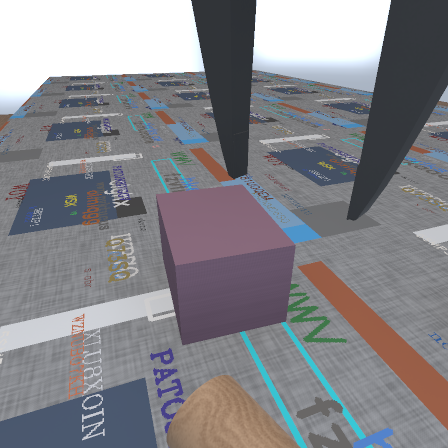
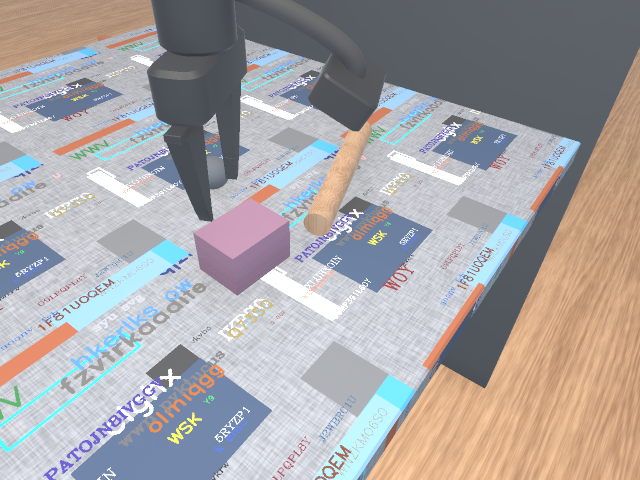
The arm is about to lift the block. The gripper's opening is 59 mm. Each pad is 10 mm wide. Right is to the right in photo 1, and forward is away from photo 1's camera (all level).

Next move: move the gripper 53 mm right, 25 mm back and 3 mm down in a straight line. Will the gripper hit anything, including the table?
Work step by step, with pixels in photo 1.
Path of the gripper's tip: [289, 193] to [435, 227]
Height above the table: 51 mm to 47 mm
Nothing is in the way.
Answer: No.
